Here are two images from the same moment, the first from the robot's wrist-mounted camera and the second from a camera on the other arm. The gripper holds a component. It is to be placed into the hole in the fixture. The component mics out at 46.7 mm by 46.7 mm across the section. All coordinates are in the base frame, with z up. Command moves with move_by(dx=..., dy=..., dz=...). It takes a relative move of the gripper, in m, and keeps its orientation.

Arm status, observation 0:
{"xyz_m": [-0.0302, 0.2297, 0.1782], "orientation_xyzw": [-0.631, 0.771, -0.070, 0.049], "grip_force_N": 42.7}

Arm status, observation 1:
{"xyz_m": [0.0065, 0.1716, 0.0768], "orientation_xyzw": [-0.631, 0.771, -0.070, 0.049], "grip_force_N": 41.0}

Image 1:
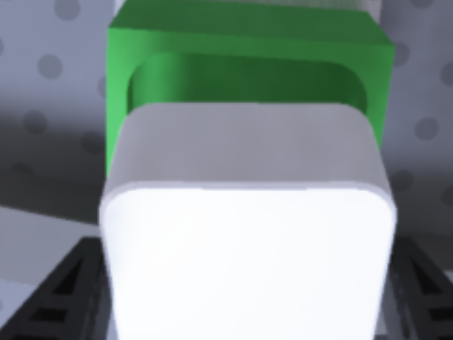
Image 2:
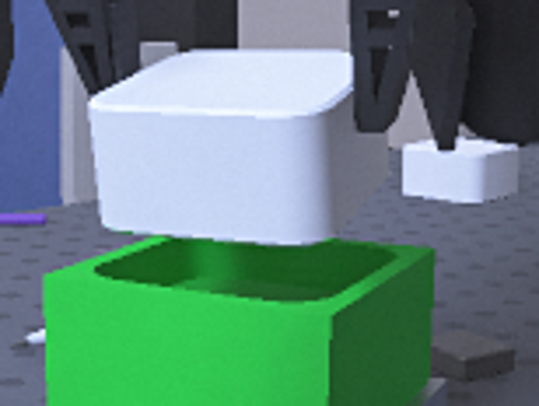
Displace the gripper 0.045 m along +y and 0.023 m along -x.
move_by(dx=-0.0230, dy=0.0450, dz=0.0000)
